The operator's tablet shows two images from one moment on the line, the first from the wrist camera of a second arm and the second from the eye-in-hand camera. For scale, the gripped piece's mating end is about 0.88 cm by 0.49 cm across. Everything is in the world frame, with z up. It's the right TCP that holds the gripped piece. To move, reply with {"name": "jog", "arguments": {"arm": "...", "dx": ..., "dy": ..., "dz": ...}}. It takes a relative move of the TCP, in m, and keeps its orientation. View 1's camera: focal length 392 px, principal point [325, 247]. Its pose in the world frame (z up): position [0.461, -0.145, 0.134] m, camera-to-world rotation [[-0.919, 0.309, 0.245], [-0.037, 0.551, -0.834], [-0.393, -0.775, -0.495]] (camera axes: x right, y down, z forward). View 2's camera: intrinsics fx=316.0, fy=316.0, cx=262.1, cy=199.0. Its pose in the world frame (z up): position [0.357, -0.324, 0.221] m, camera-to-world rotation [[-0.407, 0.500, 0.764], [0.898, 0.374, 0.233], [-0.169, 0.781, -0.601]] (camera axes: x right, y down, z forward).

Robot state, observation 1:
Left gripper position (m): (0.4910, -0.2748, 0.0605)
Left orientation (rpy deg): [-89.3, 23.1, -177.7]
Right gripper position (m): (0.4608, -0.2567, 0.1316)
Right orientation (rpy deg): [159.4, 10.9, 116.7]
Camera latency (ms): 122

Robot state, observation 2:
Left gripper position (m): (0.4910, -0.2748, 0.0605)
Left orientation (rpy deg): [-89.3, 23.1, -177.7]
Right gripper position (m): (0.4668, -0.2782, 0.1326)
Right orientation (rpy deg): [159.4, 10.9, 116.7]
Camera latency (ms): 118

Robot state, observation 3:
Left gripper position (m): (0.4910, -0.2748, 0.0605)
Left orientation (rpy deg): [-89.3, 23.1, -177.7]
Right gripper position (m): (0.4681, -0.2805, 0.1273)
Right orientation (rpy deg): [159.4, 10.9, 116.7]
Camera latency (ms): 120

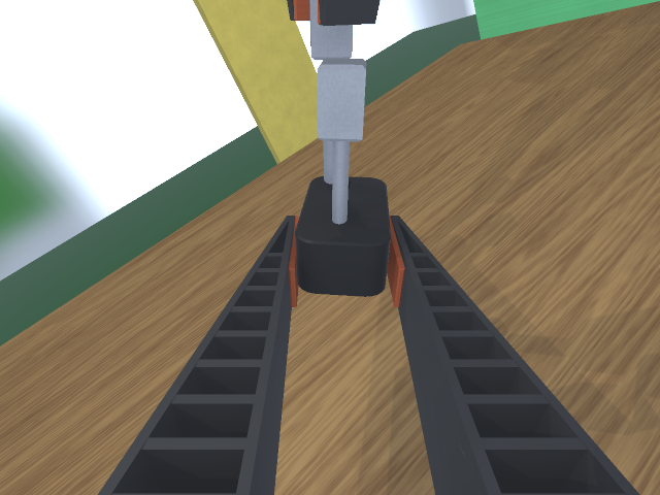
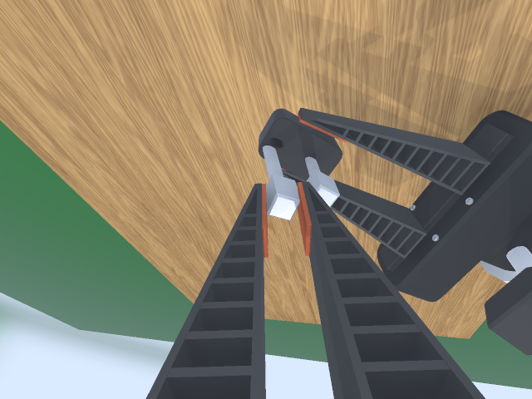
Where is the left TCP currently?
(0.4910, -0.2748, 0.0605)

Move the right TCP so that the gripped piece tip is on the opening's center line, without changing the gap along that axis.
{"name": "jog", "arguments": {"arm": "right", "dx": -0.0049, "dy": 0.0024, "dz": -0.0021}}
